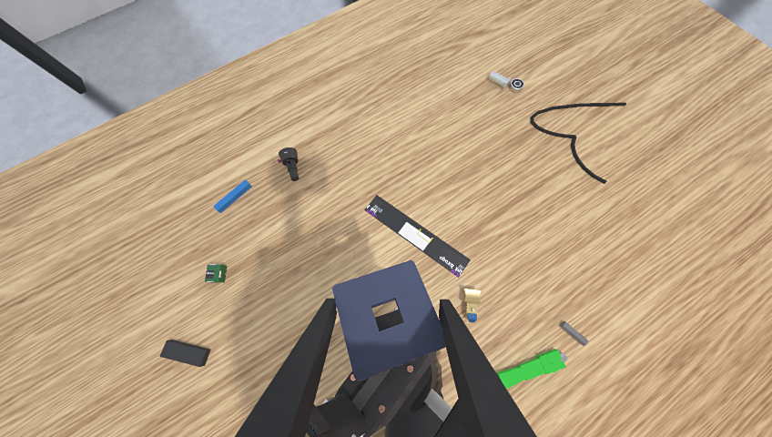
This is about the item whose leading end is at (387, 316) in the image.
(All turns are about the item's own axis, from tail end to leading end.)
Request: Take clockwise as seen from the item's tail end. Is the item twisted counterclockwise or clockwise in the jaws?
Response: Counterclockwise
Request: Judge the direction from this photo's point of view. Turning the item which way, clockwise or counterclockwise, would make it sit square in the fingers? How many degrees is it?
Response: Clockwise, 20°
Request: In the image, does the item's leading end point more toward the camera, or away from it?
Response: Away
